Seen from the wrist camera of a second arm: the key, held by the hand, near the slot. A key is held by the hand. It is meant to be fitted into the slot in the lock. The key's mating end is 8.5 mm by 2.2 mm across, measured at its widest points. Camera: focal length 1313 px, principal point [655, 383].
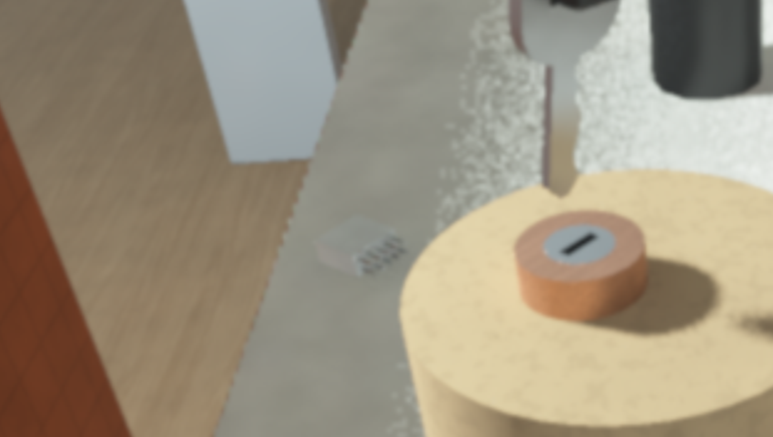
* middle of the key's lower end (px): [560, 194]
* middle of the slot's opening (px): [579, 244]
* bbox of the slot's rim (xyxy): [558, 232, 599, 256]
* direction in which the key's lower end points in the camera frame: [-0.08, 0.77, 0.63]
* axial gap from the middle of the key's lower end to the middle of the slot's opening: 12.4 mm
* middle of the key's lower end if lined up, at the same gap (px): [573, 189]
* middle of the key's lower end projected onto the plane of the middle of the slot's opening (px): [566, 249]
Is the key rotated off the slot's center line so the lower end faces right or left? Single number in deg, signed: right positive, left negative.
-7
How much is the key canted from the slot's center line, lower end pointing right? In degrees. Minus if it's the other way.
-7
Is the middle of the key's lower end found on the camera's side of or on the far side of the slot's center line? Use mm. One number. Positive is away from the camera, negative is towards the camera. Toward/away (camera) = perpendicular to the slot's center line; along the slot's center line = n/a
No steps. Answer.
-1.4
